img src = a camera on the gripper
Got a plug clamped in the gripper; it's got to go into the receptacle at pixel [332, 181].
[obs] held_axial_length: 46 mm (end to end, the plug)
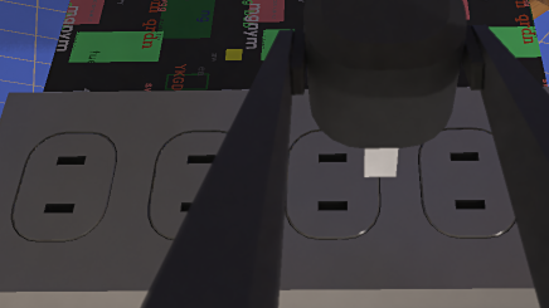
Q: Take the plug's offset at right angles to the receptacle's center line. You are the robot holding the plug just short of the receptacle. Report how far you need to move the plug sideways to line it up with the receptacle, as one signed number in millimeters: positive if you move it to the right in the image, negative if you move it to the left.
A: -10 mm

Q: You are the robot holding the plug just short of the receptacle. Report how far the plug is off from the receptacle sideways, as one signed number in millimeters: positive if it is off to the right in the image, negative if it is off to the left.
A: +10 mm

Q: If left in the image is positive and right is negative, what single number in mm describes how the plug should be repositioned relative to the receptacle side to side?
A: +10 mm

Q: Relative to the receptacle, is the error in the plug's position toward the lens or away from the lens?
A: Toward the lens

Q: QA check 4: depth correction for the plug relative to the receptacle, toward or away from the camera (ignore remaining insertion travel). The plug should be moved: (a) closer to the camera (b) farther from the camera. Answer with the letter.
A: b

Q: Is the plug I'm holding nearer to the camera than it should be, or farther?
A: It's nearer than it should be.

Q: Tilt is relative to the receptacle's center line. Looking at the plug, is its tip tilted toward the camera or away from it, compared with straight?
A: toward

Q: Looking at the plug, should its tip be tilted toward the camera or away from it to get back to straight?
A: away
